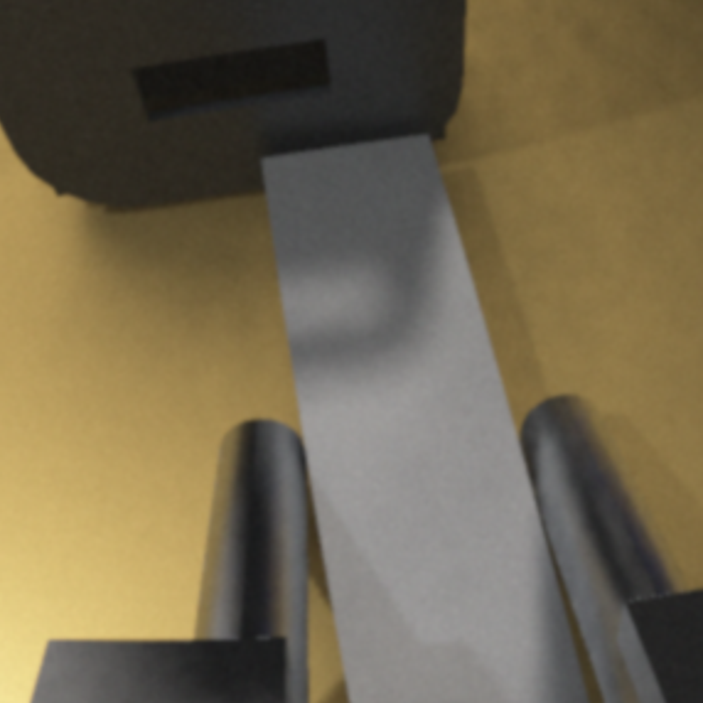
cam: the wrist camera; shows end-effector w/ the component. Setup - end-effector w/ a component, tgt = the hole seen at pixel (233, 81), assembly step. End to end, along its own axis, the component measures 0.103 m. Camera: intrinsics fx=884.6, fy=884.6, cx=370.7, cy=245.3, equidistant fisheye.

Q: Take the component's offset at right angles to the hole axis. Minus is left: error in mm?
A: 15 mm
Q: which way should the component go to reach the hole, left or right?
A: left
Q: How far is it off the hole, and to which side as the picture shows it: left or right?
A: 15 mm to the right
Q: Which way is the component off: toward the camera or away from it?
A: Away from the camera, 18 mm.
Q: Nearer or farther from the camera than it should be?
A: farther
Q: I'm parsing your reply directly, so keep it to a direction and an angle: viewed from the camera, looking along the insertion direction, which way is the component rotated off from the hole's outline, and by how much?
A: clockwise 2.5°
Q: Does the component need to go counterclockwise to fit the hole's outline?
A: Yes
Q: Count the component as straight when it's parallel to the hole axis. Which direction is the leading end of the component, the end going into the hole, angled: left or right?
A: left
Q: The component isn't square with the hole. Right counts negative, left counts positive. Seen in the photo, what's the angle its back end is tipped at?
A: -2.5°
